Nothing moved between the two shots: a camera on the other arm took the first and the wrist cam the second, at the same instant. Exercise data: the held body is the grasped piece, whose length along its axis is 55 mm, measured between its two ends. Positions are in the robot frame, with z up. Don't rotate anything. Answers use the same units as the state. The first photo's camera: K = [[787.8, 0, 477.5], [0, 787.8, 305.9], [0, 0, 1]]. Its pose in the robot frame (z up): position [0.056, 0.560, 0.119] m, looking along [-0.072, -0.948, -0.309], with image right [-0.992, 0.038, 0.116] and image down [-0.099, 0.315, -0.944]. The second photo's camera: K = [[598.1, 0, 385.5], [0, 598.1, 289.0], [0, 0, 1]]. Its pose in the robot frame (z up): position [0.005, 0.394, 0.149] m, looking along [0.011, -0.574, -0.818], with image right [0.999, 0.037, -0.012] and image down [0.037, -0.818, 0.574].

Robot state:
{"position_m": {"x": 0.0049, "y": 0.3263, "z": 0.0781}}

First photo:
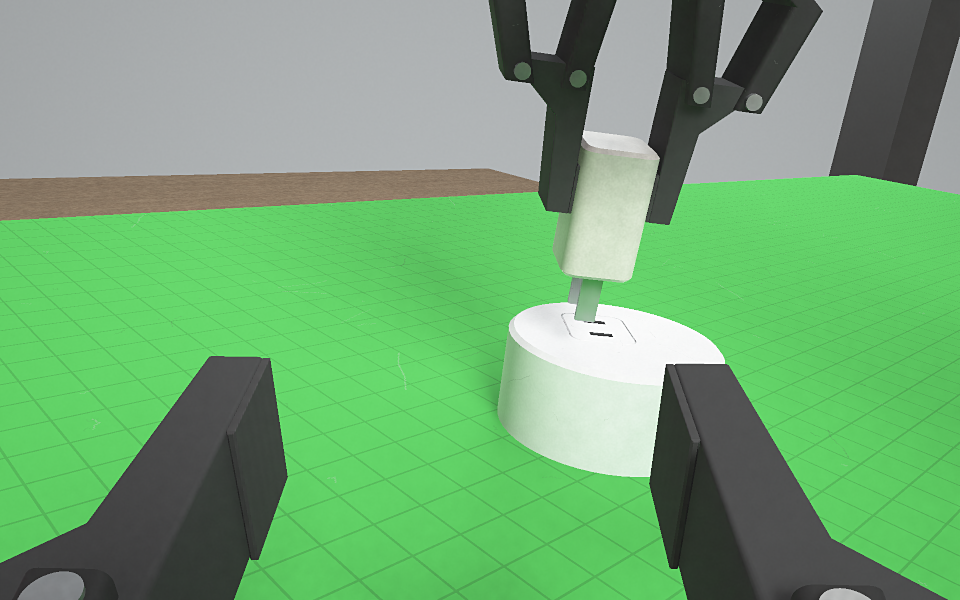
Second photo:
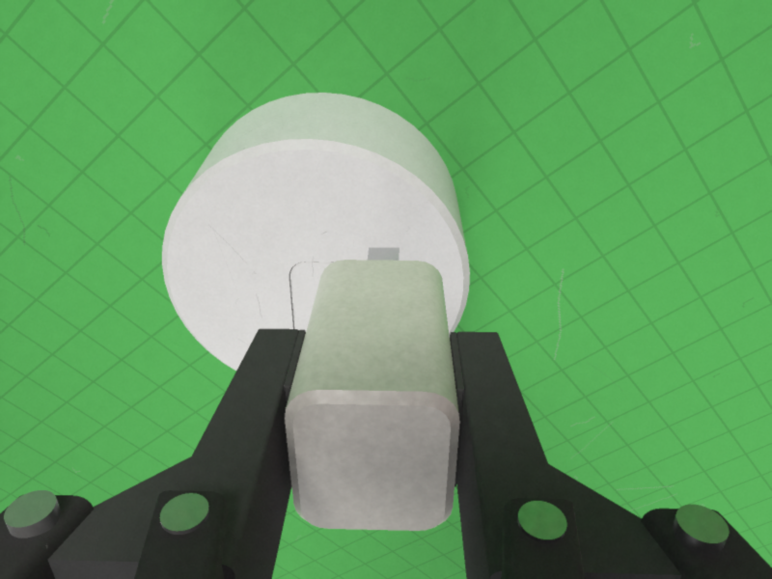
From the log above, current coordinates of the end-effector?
{"x": 0.0049, "y": 0.3263, "z": 0.0781}

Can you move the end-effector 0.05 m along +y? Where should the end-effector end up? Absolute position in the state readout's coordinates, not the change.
{"x": 0.0049, "y": 0.3763, "z": 0.0781}
